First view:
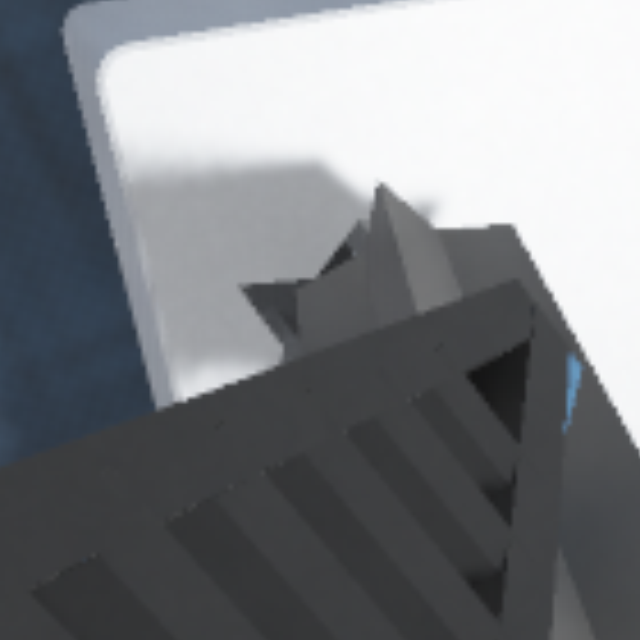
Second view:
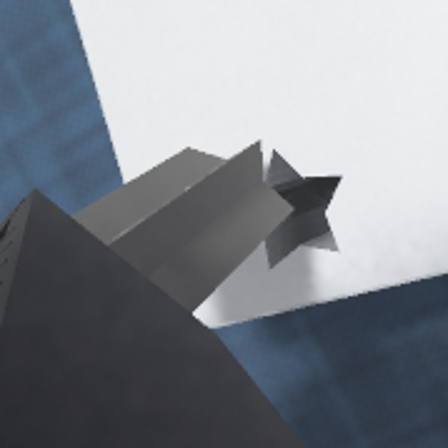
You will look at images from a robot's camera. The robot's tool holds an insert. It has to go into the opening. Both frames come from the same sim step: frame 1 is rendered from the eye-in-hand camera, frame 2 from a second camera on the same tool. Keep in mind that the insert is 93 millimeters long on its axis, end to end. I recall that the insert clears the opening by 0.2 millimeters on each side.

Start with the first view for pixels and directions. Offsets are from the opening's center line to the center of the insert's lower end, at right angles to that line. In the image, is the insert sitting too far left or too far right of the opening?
Right
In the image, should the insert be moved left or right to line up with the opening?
Left
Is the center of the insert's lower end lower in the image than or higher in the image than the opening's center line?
Higher
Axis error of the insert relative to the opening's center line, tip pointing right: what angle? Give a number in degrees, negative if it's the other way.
7
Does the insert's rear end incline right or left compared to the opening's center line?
Left
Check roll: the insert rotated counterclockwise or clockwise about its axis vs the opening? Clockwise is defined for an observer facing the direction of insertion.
Counterclockwise
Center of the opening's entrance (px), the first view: x=347, y=334
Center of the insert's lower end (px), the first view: x=416, y=290
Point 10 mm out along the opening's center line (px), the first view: x=373, y=364
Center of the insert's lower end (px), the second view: x=232, y=194
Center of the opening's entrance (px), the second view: x=290, y=211
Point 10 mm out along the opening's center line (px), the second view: x=265, y=220
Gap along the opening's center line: 8.2 mm
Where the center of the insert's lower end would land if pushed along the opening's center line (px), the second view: x=254, y=188
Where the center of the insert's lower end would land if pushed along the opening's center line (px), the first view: x=393, y=269
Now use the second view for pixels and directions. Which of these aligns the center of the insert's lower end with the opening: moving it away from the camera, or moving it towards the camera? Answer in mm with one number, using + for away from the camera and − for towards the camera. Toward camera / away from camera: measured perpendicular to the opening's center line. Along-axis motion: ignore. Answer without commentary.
-3.7
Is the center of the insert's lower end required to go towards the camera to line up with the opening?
Yes
